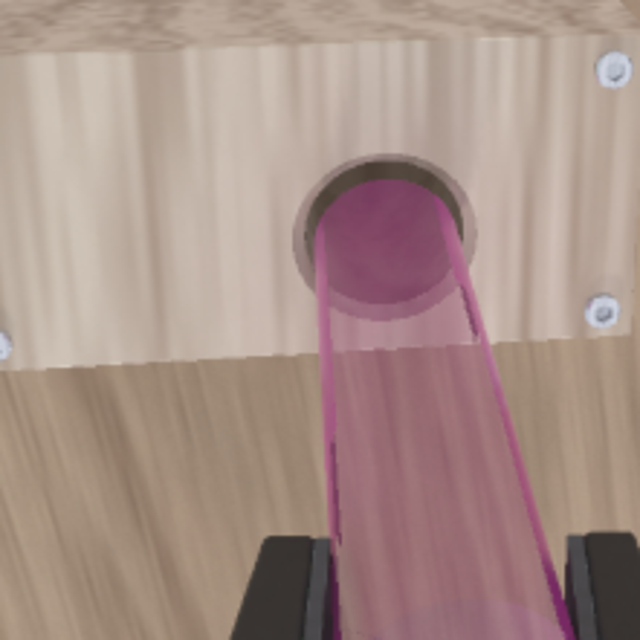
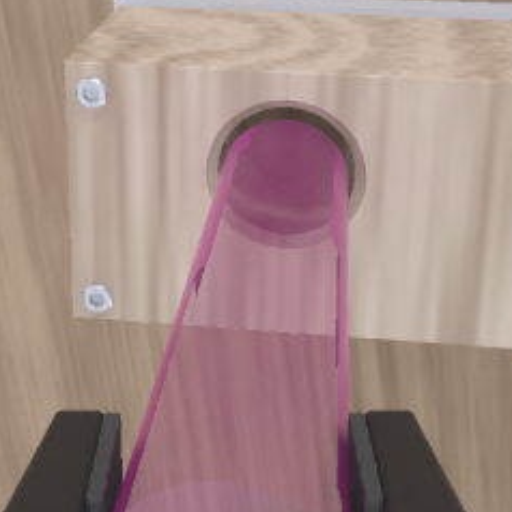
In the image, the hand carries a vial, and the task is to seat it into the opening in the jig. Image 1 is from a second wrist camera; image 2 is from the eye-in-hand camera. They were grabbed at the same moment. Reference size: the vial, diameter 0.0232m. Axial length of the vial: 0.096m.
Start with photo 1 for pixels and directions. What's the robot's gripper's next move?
It's lined up and straight, so slide it straight in.
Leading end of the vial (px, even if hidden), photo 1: (385, 242)
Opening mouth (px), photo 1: (385, 239)
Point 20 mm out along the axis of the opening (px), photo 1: (395, 298)
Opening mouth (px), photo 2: (285, 176)
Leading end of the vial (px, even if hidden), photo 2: (285, 176)
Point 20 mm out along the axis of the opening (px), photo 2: (278, 222)
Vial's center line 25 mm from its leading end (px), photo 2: (275, 236)
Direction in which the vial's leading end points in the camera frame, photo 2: [0.11, -0.28, 0.95]
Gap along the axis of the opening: 0.07 cm
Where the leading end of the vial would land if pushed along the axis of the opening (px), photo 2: (285, 174)
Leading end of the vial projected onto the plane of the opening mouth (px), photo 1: (385, 240)
